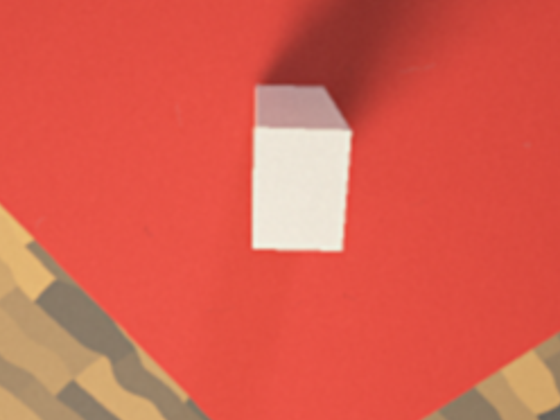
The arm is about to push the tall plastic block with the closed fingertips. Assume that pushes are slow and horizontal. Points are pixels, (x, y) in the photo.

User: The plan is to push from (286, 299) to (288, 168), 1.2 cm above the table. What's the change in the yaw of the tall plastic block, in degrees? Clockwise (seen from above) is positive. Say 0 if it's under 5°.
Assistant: 0
